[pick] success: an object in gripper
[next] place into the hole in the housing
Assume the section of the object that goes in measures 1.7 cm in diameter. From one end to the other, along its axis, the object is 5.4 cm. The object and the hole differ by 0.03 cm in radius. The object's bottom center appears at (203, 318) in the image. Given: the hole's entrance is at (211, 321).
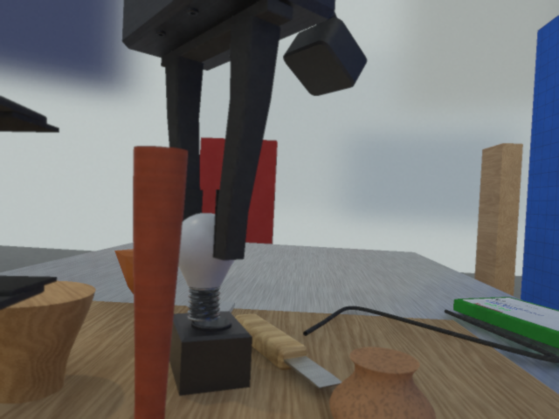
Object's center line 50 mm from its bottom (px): (206, 221)
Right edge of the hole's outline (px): (229, 321)
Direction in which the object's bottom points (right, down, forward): [-0.03, 1.00, -0.01]
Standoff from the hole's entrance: 0.4 mm
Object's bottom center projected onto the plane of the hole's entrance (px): (203, 318)
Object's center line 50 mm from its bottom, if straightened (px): (208, 221)
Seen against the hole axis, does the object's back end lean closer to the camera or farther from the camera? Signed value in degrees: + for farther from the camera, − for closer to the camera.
2
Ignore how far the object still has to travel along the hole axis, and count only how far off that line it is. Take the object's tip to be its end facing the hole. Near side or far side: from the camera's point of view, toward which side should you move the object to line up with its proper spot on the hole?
Near side
